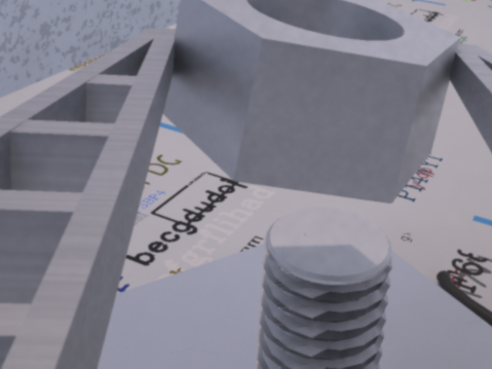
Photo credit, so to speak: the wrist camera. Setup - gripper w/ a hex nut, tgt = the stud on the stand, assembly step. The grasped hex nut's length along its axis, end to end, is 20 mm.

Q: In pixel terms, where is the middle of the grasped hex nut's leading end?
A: [298, 134]

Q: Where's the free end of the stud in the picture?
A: [329, 238]

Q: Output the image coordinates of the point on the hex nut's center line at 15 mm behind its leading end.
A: [318, 46]

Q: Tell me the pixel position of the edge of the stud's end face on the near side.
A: [327, 275]

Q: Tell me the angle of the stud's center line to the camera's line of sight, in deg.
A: 57.5

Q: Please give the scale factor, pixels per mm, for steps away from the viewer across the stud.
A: 3.1

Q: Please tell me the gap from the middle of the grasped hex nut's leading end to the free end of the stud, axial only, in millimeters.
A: 25.8

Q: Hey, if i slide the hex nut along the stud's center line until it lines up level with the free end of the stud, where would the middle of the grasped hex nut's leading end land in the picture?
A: [287, 275]

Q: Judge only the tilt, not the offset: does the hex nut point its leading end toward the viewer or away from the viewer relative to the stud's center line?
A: Toward

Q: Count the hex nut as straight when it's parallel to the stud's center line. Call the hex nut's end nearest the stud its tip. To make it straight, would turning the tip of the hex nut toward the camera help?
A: No

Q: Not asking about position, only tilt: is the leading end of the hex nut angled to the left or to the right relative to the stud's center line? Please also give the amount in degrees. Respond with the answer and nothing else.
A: 7.4° left

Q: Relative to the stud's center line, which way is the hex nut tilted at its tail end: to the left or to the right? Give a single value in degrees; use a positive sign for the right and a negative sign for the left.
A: 7.4

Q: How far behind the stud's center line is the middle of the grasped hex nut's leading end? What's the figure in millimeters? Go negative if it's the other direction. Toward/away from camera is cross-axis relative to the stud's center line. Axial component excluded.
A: -12.1

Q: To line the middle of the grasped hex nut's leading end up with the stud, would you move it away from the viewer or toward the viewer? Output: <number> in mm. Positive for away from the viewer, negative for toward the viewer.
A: 12.1
